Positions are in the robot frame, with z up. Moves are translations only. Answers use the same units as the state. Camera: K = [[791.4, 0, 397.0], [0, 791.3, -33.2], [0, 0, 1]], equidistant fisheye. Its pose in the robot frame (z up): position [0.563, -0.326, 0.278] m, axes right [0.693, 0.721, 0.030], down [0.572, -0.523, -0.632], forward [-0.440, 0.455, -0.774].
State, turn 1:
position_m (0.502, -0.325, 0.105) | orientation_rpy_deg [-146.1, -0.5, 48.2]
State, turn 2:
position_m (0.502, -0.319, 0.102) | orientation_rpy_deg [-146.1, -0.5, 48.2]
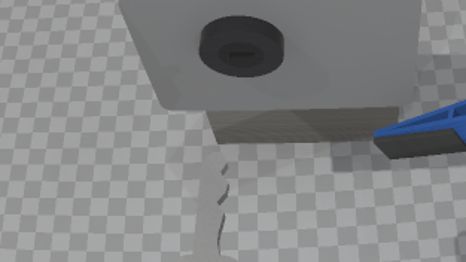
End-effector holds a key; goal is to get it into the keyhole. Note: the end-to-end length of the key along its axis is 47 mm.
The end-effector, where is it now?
(0.502, -0.319, 0.102)
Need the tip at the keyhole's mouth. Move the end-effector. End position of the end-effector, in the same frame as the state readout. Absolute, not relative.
(0.478, -0.294, 0.094)
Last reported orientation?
[-146.1, -0.5, 48.2]
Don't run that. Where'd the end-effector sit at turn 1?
(0.502, -0.325, 0.105)
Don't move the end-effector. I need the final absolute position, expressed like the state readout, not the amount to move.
(0.502, -0.319, 0.102)
